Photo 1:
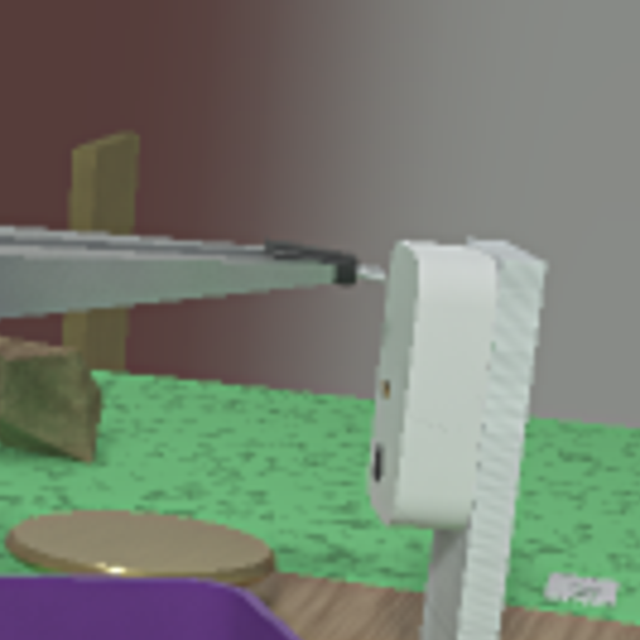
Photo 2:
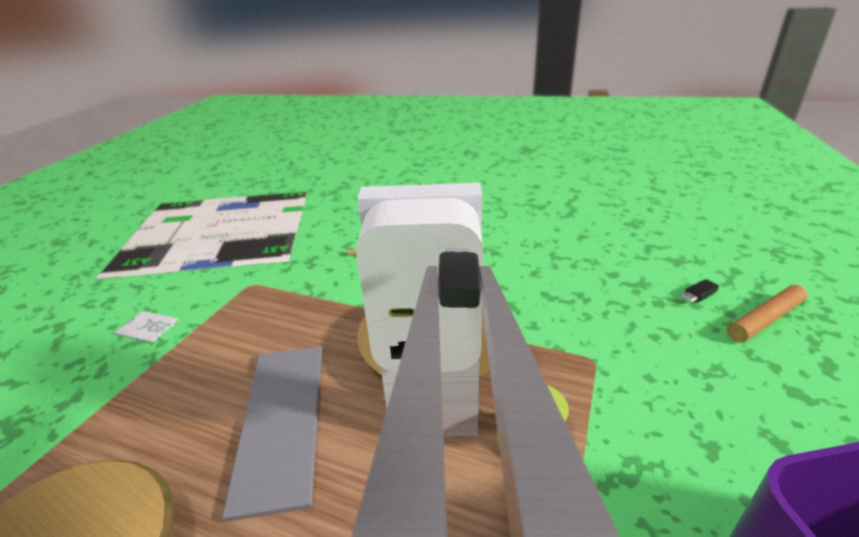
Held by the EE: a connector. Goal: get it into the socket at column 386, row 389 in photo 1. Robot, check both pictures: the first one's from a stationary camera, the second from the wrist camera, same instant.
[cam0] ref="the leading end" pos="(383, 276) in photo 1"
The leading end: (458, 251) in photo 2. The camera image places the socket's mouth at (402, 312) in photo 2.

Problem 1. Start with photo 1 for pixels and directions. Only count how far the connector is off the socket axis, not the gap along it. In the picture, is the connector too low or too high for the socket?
It's too high in the picture.
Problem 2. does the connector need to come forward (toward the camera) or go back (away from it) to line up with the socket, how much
back, 24 mm
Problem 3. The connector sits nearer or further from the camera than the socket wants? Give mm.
Nearer, 24 mm.
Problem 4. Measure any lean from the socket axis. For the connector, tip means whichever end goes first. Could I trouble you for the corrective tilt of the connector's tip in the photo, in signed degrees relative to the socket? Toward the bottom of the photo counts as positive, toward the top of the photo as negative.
-5.5°
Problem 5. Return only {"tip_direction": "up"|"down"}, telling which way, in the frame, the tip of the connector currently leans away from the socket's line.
{"tip_direction": "down"}
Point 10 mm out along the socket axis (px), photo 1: (346, 386)
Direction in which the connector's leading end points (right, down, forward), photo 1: [0.98, 0.14, 0.17]
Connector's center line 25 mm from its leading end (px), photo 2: (459, 291)
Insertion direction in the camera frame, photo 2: [0.02, -0.55, 0.84]
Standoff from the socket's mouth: 7 mm
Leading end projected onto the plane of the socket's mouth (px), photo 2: (457, 239)
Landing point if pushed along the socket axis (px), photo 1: (413, 278)
